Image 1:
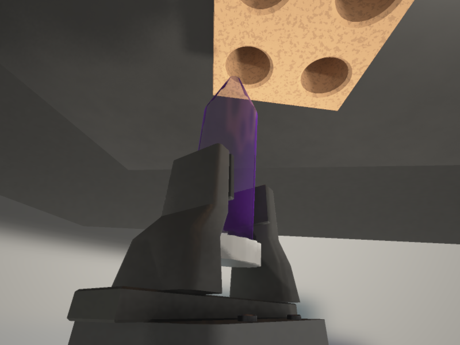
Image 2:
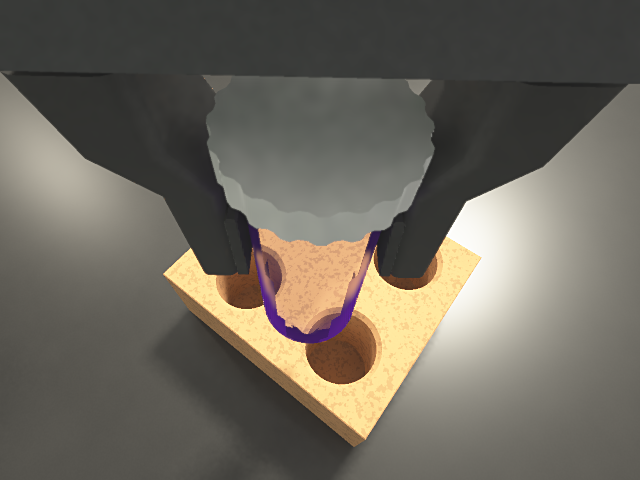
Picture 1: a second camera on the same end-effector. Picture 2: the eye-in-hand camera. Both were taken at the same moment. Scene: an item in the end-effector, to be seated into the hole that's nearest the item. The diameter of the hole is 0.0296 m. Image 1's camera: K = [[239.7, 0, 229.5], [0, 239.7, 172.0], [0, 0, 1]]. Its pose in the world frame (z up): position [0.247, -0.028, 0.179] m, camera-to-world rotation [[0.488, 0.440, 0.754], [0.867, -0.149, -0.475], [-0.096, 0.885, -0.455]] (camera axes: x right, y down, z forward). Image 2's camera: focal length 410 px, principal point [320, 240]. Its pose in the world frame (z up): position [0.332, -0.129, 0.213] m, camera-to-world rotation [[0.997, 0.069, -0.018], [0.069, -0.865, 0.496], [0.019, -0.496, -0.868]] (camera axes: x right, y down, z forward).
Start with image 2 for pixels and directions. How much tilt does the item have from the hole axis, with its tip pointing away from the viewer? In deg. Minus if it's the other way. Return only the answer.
0
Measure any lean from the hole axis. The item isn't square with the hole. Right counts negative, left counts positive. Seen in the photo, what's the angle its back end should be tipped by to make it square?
2°
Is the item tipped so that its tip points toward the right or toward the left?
Its tip points toward the left.
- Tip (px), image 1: [234, 80]
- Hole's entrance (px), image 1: [247, 69]
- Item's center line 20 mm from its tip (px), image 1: [231, 108]
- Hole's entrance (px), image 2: [341, 345]
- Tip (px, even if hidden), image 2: [307, 324]
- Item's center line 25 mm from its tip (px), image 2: [309, 298]
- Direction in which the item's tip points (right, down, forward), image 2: [-0.05, 0.50, 0.87]
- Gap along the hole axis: 24.7 mm
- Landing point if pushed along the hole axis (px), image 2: [307, 343]
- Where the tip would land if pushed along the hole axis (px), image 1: [237, 52]
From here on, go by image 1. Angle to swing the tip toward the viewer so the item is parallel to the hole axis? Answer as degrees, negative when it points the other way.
-1
